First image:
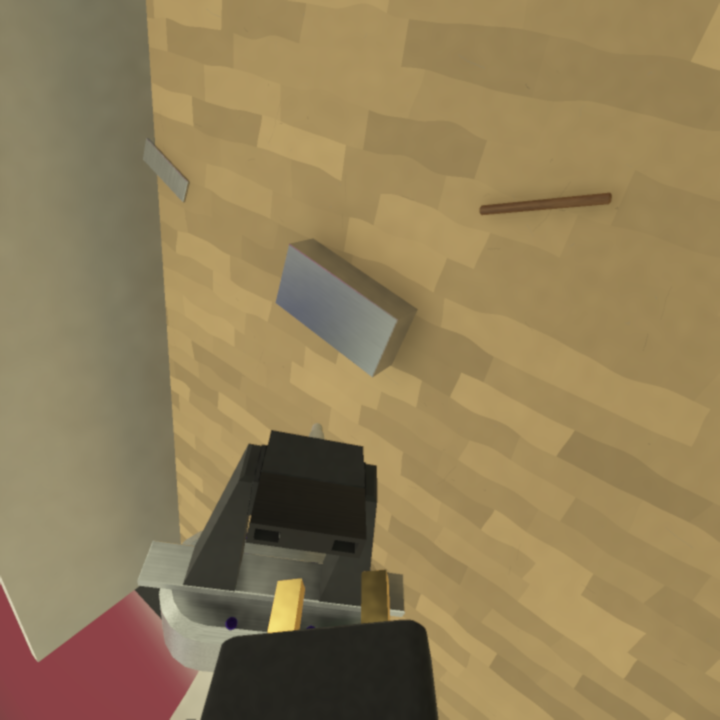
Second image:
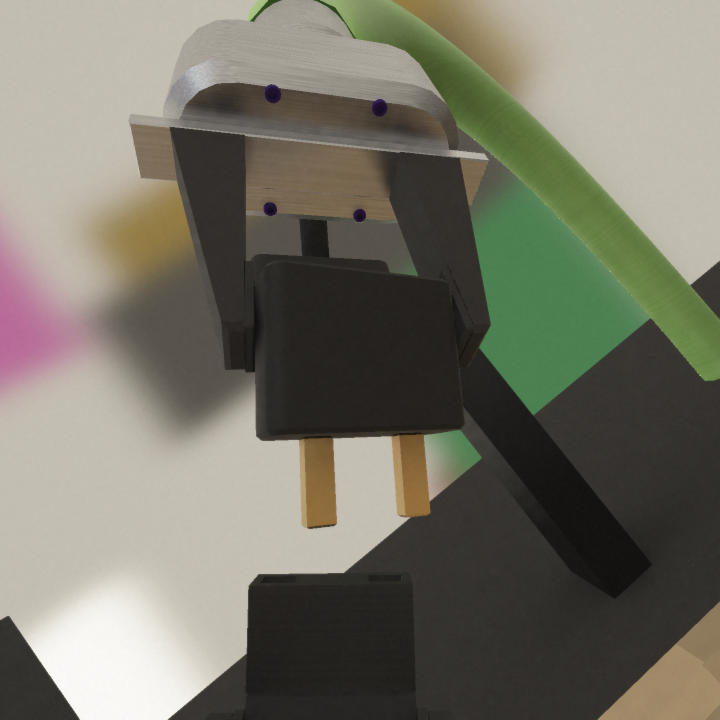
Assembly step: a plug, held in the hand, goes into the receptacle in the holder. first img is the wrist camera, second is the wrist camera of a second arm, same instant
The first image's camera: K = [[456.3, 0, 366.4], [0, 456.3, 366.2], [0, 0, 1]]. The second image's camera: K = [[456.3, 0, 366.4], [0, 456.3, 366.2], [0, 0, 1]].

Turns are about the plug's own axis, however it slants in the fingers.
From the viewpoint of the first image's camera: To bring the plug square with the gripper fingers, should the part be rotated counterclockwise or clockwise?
Clockwise
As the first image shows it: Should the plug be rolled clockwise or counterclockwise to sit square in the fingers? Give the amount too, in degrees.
Clockwise, 10 degrees
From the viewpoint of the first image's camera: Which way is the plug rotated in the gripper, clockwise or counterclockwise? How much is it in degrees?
Counterclockwise, 10 degrees
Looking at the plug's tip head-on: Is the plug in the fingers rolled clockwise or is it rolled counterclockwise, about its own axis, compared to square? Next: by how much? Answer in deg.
Clockwise, 10 degrees
